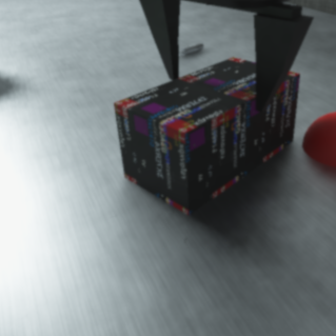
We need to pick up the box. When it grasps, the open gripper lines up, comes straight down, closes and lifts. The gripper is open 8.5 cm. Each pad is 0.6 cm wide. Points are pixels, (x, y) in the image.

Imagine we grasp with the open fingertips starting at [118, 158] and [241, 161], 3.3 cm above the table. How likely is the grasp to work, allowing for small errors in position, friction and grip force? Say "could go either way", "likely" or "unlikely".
unlikely
